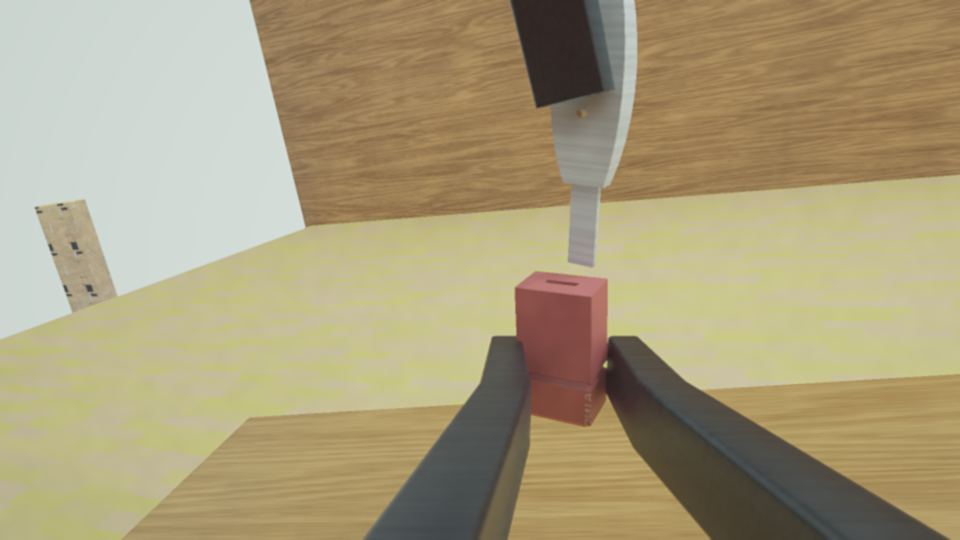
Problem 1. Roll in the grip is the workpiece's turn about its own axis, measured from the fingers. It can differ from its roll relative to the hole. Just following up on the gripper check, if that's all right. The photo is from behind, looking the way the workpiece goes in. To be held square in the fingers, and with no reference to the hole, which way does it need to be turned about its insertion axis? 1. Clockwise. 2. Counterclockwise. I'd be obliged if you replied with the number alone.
2

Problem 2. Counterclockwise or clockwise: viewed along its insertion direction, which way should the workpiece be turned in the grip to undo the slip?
It should be turned counterclockwise in the grip.

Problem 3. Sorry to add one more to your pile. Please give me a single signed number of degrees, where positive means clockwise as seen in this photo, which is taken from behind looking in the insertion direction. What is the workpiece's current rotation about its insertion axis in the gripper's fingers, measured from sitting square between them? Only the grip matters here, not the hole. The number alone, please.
8

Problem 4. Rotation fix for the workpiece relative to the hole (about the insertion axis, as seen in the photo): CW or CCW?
CCW

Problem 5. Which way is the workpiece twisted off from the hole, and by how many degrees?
Clockwise, 8°

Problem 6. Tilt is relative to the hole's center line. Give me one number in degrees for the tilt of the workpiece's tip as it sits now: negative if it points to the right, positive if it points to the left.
+3°

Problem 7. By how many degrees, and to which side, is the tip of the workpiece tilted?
3° to the left

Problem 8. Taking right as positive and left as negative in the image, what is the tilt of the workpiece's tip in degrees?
-3°

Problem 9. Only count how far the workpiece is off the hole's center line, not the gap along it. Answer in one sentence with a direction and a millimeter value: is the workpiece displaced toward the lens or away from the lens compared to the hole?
It is displaced 4.8 mm away from the lens.

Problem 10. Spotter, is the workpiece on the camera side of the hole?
No

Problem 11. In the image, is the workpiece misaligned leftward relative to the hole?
No

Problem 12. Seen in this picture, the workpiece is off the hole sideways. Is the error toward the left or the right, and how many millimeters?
Toward the right, 3.2 mm

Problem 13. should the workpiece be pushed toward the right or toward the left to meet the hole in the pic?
toward the left

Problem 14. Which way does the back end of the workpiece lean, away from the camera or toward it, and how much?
Toward the camera, 2 degrees.

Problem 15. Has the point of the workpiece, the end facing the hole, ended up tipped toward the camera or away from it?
Away from it

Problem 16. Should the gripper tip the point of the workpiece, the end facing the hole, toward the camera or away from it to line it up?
Toward the camera
